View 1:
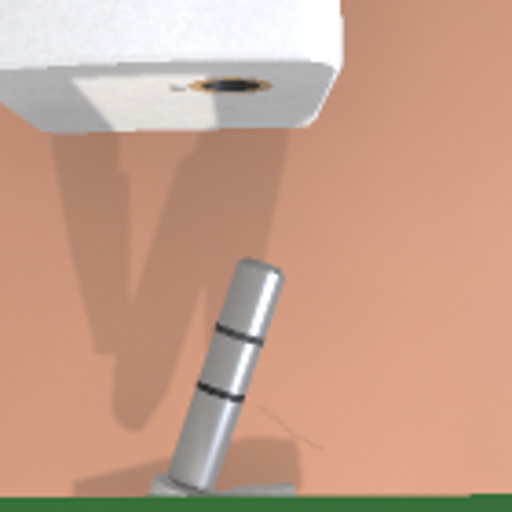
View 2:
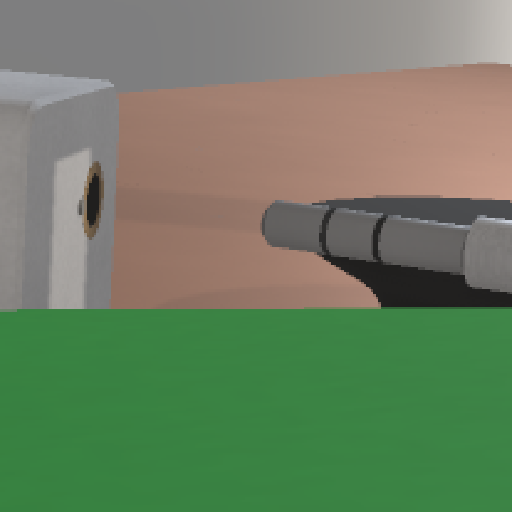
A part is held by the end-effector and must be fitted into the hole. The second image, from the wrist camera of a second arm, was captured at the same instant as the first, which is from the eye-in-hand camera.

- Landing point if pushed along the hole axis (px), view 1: (262, 88)
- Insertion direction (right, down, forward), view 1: [-0.01, -0.98, -0.20]
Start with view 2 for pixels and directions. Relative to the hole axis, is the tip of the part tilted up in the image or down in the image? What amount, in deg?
Up, 3°
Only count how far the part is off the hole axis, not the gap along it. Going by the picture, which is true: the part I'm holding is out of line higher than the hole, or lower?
lower
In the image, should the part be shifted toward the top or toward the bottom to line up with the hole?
Toward the top
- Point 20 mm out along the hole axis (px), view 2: (248, 214)
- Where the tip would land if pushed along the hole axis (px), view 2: (100, 207)
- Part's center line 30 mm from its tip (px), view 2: (477, 251)
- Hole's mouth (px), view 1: (230, 85)
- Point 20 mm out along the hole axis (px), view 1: (232, 245)
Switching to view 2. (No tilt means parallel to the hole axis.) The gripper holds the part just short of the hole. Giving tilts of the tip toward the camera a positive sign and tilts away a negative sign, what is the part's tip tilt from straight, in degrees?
-19°
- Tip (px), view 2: (269, 222)
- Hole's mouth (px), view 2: (93, 200)
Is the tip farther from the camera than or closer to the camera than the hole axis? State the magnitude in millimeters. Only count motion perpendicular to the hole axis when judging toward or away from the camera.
Farther, 4.1 mm
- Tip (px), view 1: (264, 262)
